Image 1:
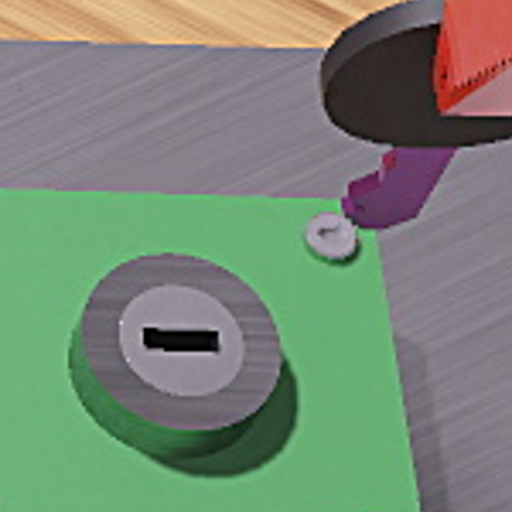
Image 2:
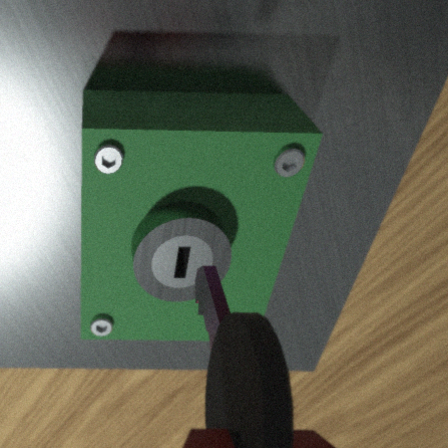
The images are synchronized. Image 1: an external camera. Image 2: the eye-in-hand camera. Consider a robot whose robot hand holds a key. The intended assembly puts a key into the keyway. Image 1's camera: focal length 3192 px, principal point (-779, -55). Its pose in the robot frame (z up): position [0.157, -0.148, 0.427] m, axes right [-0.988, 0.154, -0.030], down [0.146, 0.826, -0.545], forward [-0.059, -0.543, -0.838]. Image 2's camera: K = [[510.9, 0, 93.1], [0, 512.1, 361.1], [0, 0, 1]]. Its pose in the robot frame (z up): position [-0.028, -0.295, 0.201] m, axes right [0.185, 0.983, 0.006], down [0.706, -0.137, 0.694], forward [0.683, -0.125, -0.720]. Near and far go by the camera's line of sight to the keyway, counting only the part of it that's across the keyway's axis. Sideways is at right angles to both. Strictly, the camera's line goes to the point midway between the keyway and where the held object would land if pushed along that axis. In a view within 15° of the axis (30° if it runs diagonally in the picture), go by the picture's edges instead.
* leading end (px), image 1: (370, 221)
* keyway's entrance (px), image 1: (181, 340)
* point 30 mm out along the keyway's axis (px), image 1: (245, 211)
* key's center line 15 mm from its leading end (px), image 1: (410, 150)
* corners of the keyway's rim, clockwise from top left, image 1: (142, 328), (217, 330), (220, 352), (144, 350)
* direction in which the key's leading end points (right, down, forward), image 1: [0.03, 0.54, 0.84]
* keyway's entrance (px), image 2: (182, 262)
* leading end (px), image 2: (202, 274)
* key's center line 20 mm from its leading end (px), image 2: (224, 356)
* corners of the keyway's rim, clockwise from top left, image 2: (178, 246), (191, 246), (185, 278), (173, 278)
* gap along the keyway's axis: 25 mm
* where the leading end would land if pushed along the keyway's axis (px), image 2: (182, 203)
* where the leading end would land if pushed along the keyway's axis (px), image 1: (308, 329)

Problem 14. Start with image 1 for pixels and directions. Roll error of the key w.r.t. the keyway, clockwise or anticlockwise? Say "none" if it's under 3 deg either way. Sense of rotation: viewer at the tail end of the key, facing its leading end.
none

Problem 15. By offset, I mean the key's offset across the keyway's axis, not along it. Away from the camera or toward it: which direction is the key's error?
Away from the camera.

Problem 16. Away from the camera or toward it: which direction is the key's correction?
Toward the camera.

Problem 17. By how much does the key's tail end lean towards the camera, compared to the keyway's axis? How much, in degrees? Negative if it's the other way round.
0

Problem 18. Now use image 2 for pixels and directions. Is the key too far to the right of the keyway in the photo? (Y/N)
Y

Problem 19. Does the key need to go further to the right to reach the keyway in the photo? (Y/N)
N

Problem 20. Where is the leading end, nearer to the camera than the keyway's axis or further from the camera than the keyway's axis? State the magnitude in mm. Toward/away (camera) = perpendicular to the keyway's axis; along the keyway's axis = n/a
14 mm nearer

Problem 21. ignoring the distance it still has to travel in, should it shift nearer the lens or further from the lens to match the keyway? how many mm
further from the lens, 14 mm
